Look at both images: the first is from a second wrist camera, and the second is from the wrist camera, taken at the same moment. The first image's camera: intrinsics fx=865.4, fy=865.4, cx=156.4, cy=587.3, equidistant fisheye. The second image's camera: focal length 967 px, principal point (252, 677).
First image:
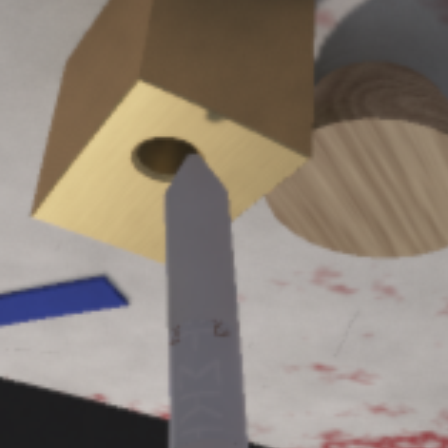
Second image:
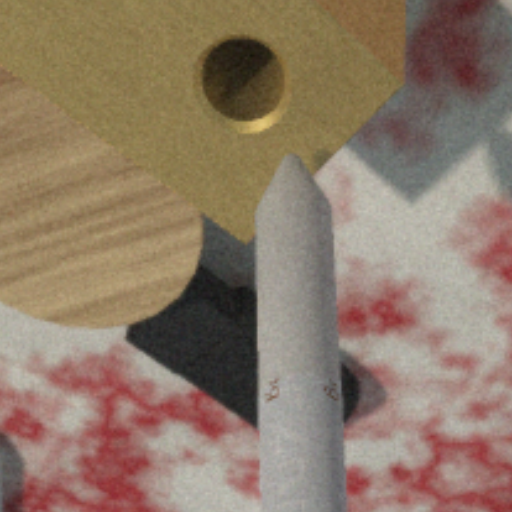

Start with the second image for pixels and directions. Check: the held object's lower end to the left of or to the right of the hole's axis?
right

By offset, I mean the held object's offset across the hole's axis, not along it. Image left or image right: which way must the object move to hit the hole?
Image left

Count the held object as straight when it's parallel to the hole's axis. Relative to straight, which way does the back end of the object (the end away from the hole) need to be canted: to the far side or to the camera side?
Camera side

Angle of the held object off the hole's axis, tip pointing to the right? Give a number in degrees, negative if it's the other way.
-6

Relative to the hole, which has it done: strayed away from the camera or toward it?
away

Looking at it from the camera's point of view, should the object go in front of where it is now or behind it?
front
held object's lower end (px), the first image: (194, 158)
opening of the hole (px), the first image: (167, 160)
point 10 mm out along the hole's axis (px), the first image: (162, 199)
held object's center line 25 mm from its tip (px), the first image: (200, 260)
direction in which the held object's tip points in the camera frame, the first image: [-0.02, -0.95, 0.31]
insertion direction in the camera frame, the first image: [0.11, -0.98, 0.19]
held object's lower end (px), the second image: (291, 161)
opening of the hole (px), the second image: (242, 86)
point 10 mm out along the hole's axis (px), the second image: (236, 130)
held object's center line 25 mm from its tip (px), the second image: (296, 299)
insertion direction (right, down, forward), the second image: [0.08, -0.90, 0.44]
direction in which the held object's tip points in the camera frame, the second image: [-0.02, -0.95, 0.31]
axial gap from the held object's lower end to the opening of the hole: 6.5 mm
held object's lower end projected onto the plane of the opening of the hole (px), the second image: (294, 133)
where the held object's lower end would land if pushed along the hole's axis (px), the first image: (197, 133)
